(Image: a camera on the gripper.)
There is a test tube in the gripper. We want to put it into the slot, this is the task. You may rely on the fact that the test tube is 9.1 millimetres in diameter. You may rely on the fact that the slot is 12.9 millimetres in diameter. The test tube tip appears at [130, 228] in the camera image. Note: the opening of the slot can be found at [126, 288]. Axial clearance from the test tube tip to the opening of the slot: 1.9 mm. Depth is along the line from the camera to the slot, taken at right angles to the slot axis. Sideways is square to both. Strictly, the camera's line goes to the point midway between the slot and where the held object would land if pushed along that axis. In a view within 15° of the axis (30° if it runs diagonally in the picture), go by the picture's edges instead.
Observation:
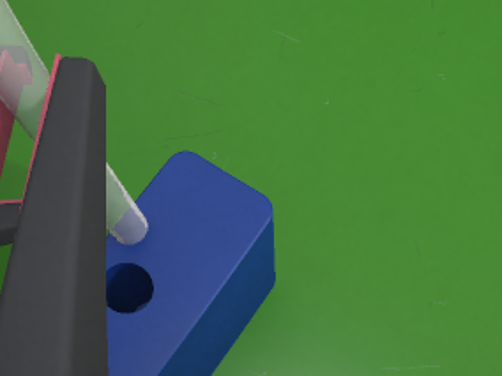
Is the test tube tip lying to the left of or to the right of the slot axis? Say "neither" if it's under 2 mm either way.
right
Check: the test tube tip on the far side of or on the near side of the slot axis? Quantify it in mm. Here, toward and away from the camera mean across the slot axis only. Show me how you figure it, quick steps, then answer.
Lower end at [130, 228], slot at [126, 288]
Gap along the axis ≈ 1.9 mm
Pushed straight in, it lands at [131, 230]
Its miss has a component of 46.7 px to the far side
Scale that way ≈ 3.96 px/mm
Offset = 46.7 / 3.96 = 11.8 mm
Final answer: 11.8 mm to the far side
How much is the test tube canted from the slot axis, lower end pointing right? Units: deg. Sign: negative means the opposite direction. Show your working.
Lower end at [130, 228]
50 mm back along its center line: [65, 143]
If it were straight, that would be at [83, 143]
The difference has a component of 15.5 px left
At about 5.28 px/mm, that's 15.5 / 5.28 = 2.9 mm
Its top leans asin(2.9 / 50) = 3° that way, so its lower end points right
Final answer: 3
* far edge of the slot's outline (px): [112, 266]
